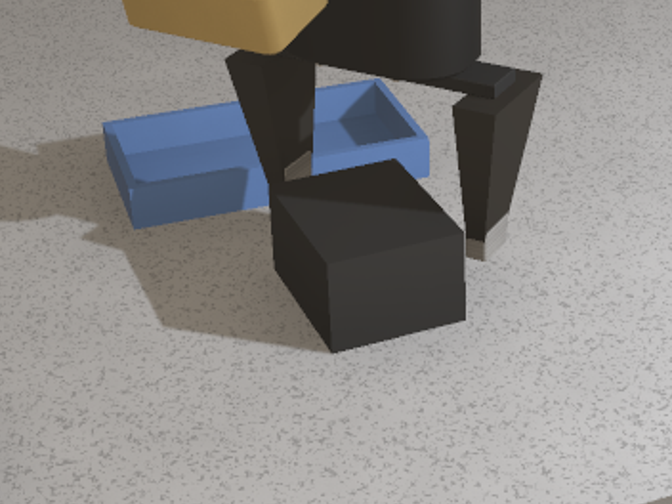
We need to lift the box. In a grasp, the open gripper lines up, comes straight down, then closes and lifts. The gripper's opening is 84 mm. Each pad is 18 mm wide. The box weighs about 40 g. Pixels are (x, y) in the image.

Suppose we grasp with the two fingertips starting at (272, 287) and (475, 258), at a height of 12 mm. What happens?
It's held firmly, and lifts cleanly.
